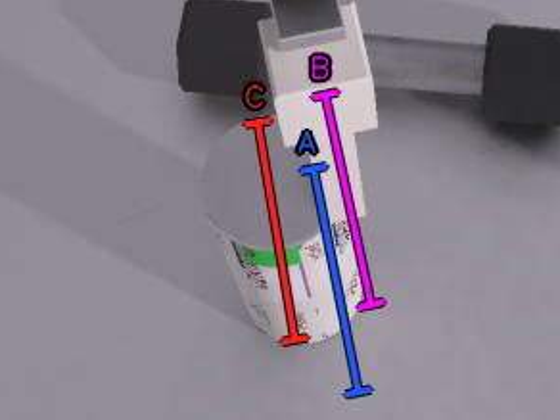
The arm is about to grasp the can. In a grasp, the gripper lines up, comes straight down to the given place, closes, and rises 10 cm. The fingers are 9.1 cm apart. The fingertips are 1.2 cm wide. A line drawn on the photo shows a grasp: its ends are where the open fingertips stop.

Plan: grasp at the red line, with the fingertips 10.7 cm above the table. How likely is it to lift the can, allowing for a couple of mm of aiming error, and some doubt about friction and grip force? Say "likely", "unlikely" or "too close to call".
likely
